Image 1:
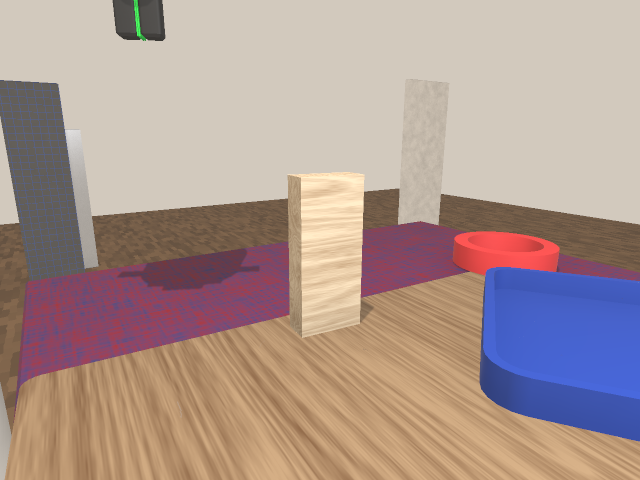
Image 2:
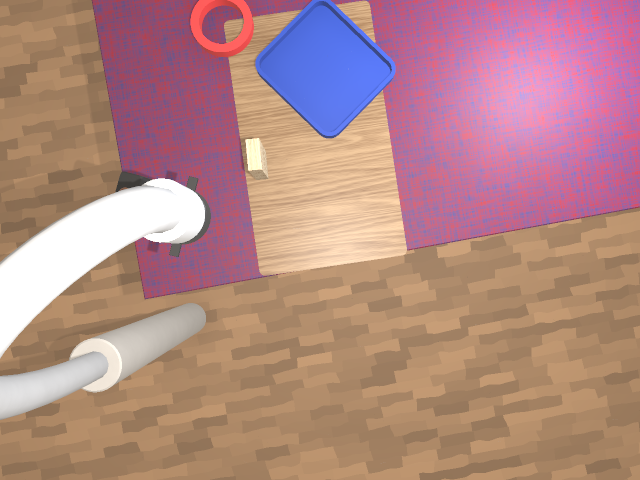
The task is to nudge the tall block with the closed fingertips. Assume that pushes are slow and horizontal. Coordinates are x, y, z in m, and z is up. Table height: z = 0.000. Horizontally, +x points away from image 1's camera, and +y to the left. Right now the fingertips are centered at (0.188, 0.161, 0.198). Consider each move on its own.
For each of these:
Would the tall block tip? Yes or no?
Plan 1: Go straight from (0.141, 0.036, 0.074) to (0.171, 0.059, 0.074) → Yes
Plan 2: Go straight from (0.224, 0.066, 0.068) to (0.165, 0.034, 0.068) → Yes
